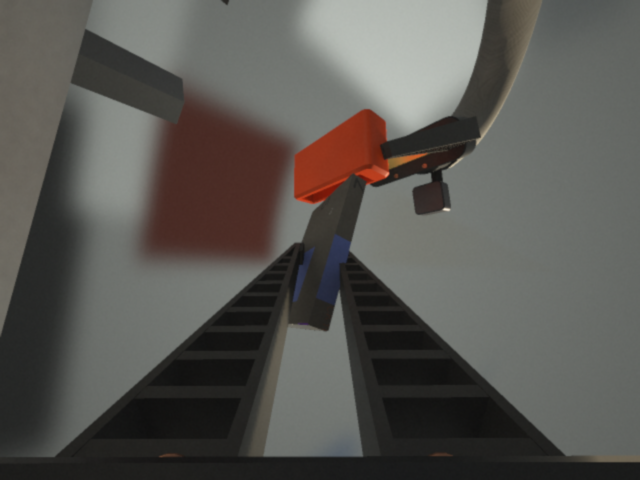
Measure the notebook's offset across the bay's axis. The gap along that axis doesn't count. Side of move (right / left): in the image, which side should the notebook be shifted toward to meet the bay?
Left

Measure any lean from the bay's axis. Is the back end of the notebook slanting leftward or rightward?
It slants leftward.

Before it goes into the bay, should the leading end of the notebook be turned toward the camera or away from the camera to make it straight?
toward

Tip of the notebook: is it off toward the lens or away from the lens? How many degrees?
Away from the lens, 19°

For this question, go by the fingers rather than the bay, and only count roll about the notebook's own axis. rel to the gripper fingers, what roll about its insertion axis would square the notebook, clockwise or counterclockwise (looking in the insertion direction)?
counterclockwise

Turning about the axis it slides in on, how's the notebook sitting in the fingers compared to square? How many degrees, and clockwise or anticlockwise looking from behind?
27 degrees clockwise

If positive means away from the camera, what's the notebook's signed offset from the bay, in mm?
-9.7 mm

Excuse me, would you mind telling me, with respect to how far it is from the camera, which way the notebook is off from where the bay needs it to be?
Too near the camera

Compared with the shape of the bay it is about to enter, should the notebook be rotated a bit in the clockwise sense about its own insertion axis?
Yes

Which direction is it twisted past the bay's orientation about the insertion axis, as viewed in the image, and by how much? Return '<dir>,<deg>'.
counterclockwise,17
